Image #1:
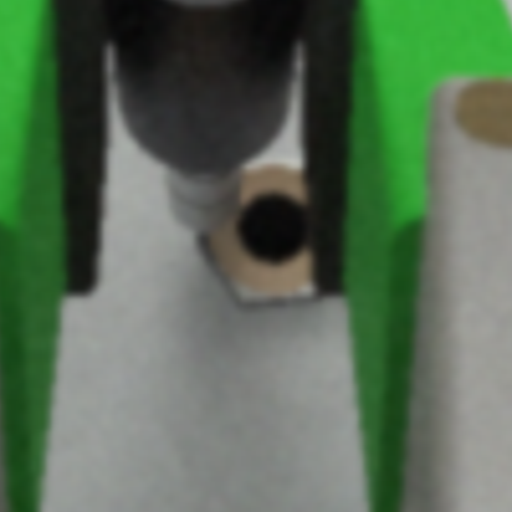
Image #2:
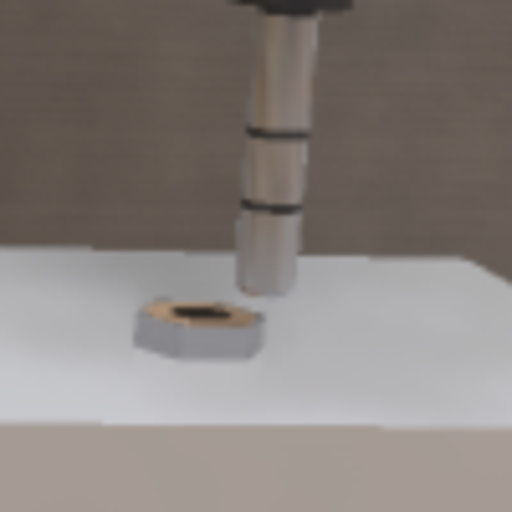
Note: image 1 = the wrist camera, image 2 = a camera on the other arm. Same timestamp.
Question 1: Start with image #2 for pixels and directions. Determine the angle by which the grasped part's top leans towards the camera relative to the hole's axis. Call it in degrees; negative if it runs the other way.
0

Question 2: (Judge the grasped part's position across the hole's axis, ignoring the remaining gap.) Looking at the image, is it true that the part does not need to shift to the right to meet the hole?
Yes

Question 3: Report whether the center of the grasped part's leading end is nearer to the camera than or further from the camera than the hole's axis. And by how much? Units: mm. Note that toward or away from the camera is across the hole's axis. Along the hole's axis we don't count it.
1 mm nearer
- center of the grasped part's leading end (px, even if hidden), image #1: (204, 200)
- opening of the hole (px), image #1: (274, 227)
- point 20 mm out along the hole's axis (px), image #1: (282, 161)
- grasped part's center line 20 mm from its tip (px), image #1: (204, 129)
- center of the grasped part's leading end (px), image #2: (263, 293)
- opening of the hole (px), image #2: (201, 313)
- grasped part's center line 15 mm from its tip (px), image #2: (276, 151)
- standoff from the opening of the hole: 3 mm
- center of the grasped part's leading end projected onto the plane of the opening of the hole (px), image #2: (261, 319)
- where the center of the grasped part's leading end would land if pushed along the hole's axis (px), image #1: (204, 209)
